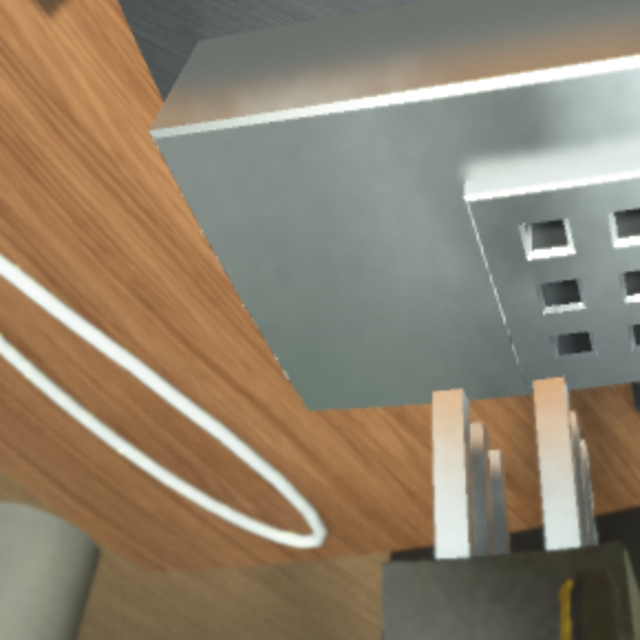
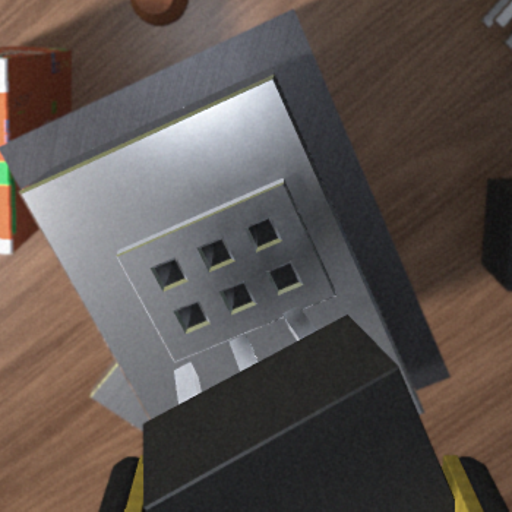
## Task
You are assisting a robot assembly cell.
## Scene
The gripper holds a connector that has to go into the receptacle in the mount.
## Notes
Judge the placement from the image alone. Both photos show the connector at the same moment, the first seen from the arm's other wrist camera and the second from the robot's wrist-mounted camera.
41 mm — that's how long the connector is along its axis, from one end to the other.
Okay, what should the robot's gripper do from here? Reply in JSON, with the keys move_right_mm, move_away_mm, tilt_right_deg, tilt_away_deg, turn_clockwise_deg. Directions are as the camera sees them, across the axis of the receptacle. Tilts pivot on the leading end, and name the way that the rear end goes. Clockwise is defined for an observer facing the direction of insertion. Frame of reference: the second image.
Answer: {"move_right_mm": -6.8, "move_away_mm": -10.5, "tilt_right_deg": -11, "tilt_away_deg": 8, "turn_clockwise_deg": -1}
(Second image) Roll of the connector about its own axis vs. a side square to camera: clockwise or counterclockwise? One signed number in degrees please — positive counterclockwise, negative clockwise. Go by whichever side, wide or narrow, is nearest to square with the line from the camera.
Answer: +2
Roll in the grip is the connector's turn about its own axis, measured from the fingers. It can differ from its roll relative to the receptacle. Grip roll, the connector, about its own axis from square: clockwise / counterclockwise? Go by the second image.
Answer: Counterclockwise
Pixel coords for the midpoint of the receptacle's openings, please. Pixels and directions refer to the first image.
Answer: [602, 291]
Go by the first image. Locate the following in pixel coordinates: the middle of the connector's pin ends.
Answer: [516, 423]
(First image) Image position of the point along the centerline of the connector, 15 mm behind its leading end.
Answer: [524, 532]
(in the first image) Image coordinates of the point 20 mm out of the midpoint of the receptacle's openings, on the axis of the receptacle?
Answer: [611, 405]
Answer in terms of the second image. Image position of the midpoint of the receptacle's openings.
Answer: [226, 276]
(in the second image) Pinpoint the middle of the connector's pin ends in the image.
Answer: [252, 369]
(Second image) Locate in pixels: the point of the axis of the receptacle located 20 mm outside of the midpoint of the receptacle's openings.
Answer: [221, 319]
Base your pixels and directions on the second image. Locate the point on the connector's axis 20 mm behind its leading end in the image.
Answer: [276, 424]
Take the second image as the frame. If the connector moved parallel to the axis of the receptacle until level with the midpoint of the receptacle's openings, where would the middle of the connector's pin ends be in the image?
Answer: [253, 319]
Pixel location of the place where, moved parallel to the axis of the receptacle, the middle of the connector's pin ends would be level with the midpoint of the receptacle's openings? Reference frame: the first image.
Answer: [518, 306]
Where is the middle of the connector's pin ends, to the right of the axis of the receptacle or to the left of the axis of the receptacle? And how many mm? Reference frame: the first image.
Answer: 12.3 mm left
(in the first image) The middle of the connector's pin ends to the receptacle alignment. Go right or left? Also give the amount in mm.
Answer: 12.3 mm right
